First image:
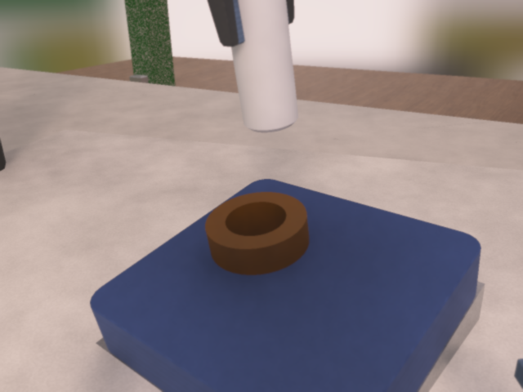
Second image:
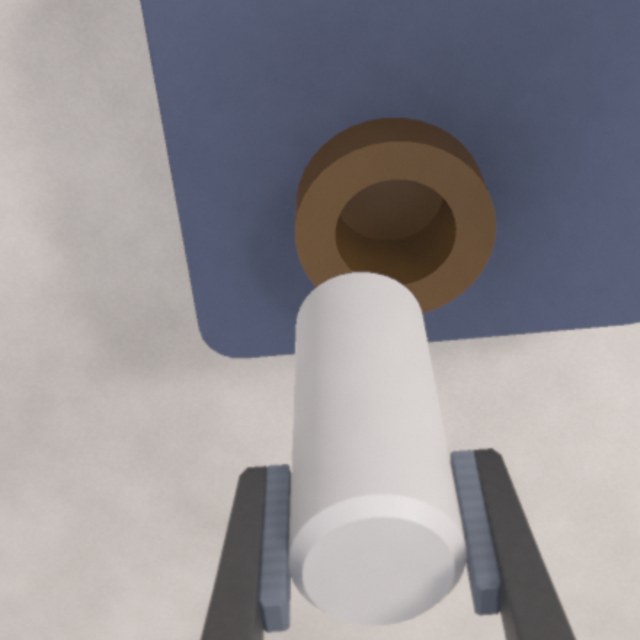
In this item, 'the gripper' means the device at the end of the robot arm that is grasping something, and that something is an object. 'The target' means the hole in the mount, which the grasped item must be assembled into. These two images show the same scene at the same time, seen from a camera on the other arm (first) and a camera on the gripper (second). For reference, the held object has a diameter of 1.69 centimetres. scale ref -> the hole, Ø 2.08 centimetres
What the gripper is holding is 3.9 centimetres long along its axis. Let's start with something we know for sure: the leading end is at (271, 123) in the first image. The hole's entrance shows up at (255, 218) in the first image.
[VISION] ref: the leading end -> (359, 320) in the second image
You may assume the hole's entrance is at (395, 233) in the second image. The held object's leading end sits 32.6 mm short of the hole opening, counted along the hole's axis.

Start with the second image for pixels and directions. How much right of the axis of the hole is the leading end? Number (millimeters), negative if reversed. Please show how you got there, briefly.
Leading end at (359, 320), hole at (395, 233)
Gap along the axis ≈ 32.6 mm
Pushed straight in, it lands at (350, 206)
Its miss has a component of 41.7 px left
Scale that way ≈ 5.89 px/mm
Offset = 41.7 / 5.89 = 7.1 mm
Answer: -7.1
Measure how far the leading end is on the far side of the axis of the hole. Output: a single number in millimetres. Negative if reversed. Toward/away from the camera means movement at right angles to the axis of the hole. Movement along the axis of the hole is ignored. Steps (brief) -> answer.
The second image: leading end at (359, 320), hole at (395, 233)
The first image: leading end at (271, 123), hole at (255, 218)
Let g be the gap along the axis, d the offset away from the second image's camera, and s the offset to the right in the second image
s ≈ -7.1 mm
In the second image it looks 10.6 mm out along the axis: 0.5 g + 0.86 d + 0.04 s = 10.6
In the first image it looks 28.0 mm out along the axis: 0.84 g + 0.37 d - 0.39 s = 28.0
Solving: g = 32.9 mm, d = -6.5 mm
Answer: -6.5
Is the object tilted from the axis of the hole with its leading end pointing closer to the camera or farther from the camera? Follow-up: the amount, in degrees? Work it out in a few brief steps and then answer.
If it were straight, the object would be seen about 35° from end-on
It's seen about 36° from end-on
Its back end leans 36 - 35 = 1° farther from the camera, so its leading end points closer to the camera
Answer: closer, 1°
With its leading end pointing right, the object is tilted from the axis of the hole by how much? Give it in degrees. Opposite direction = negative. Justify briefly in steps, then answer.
Leading end at (359, 320)
30 mm back along its center line: (372, 494)
If it were straight, that would be at (372, 492)
The difference has a component of 0.3 px left
At about 9.72 px/mm, that's 0.3 / 9.72 = 0.0 mm
Its back end leans asin(0.0 / 30) = 0° that way
Answer: 0
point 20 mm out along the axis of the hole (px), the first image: (247, 165)
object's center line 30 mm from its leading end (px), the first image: (257, 22)
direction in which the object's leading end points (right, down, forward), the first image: [0.13, 0.86, 0.50]
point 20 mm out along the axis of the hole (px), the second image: (407, 300)
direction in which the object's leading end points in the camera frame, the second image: [-0.04, -0.40, 0.91]
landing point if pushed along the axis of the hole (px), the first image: (283, 212)
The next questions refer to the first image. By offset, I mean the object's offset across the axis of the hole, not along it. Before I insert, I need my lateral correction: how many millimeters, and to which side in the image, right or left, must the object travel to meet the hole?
9.5 mm, left
